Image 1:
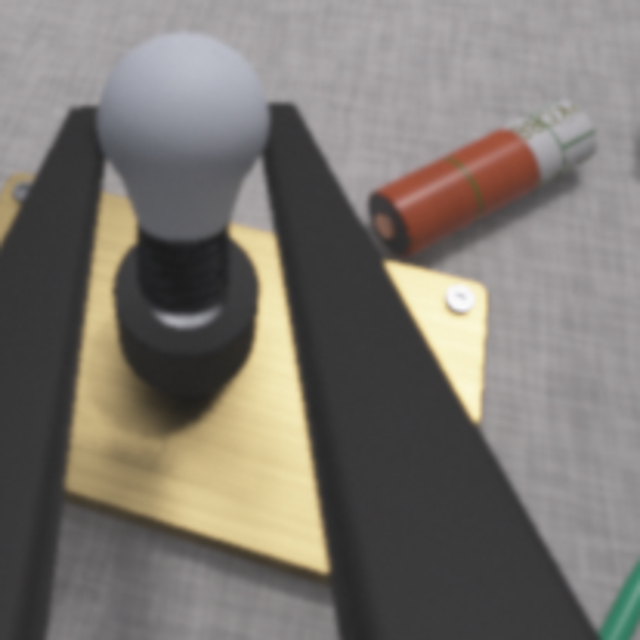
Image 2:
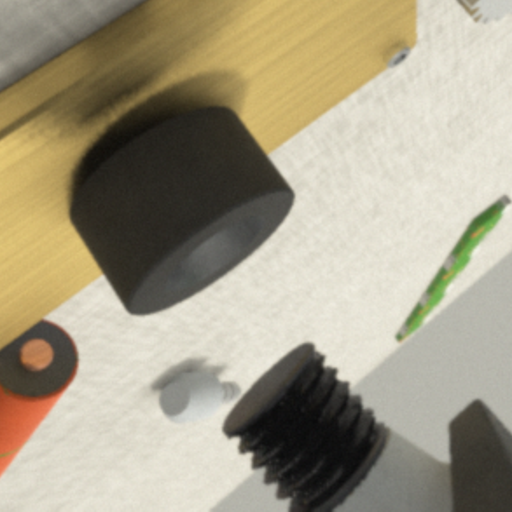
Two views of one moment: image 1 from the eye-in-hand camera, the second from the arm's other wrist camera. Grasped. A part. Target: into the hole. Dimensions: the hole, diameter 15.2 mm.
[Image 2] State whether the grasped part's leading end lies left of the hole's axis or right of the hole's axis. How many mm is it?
Left, 3.6 mm
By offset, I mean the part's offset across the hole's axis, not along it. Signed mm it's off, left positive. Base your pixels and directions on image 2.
3.6 mm
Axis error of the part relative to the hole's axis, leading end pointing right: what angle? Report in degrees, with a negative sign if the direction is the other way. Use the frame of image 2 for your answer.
-6.0
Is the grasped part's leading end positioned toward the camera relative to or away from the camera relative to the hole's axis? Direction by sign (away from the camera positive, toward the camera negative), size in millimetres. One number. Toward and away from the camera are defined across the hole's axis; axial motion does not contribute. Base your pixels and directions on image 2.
-10.5
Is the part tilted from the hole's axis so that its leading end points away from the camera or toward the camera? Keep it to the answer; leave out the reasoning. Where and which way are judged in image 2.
Toward
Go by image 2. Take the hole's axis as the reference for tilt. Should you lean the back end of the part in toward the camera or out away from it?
toward
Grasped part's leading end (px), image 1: (183, 286)
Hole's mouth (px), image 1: (186, 285)
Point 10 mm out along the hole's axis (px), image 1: (185, 254)
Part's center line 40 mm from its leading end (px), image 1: (183, 42)
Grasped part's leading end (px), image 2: (266, 383)
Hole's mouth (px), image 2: (216, 253)
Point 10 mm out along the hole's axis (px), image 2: (258, 314)
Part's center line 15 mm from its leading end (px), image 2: (350, 481)
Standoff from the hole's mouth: 19.1 mm
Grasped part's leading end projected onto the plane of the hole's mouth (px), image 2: (178, 252)
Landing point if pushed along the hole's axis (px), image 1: (184, 346)
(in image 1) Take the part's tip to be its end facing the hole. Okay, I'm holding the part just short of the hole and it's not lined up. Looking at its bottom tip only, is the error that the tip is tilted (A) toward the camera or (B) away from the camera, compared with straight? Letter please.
A
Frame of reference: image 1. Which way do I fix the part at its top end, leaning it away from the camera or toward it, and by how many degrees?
Toward the camera, 19.0°
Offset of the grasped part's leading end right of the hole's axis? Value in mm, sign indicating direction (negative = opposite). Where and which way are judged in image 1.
-0.5
